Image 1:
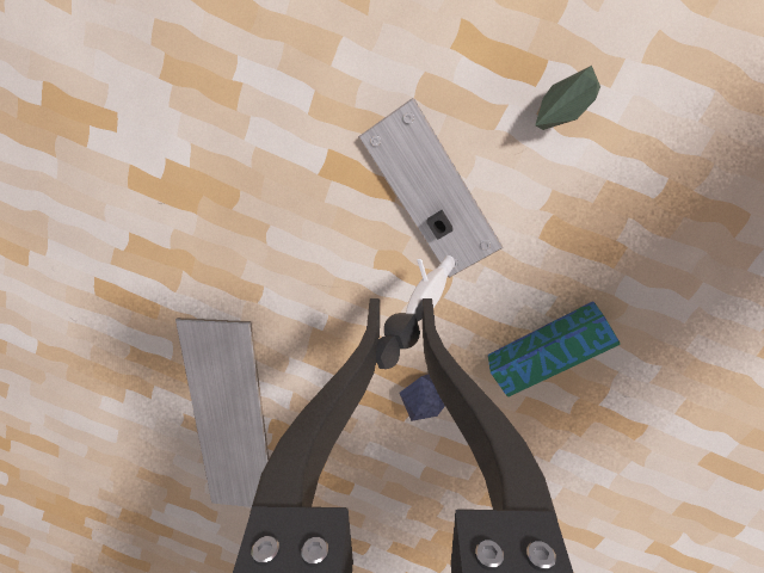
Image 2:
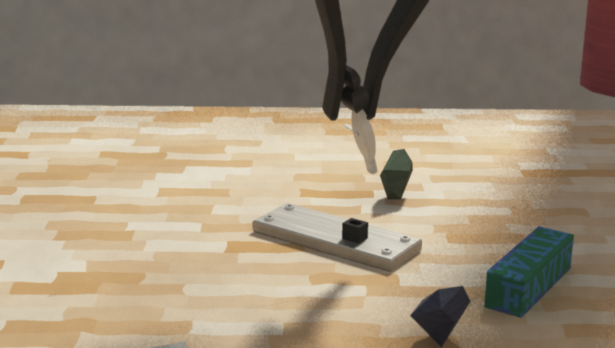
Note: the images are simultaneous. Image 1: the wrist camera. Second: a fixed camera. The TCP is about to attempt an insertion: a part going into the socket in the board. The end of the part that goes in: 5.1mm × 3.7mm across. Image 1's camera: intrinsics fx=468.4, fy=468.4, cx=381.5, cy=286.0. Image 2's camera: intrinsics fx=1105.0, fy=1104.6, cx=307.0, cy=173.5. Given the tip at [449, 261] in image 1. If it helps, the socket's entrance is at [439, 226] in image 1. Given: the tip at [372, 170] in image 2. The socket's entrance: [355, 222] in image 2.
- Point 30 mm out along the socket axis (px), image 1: [438, 248]
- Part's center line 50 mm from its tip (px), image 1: [389, 349]
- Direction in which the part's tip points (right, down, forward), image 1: [0.46, -0.56, 0.69]
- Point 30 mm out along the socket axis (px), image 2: [357, 158]
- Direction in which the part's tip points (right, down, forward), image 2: [0.21, 0.71, 0.67]
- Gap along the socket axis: 25.8 mm
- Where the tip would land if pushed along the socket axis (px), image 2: [370, 226]
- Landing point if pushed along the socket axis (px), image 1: [449, 241]
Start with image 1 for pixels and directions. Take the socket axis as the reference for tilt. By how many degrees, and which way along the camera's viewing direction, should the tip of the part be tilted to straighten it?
15.7° away from the camera
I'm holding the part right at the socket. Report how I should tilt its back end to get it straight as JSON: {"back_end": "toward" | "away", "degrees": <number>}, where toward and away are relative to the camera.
{"back_end": "toward", "degrees": 15.7}
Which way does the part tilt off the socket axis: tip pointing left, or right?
Right
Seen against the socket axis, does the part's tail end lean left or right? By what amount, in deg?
Left, 20.5°
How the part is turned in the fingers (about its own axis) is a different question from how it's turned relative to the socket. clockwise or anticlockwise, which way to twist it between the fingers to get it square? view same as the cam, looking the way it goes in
clockwise
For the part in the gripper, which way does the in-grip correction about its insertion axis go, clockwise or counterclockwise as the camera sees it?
clockwise
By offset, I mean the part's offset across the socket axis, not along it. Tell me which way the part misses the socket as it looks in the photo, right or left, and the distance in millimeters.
Right, 4.4 millimeters
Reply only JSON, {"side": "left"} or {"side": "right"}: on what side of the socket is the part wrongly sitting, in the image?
{"side": "right"}
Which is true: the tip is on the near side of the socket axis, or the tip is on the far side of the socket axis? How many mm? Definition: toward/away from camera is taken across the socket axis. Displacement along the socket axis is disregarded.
Far side, 6.1 mm
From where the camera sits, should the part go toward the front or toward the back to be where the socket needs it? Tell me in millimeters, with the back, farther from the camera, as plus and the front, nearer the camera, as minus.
-6.1 mm
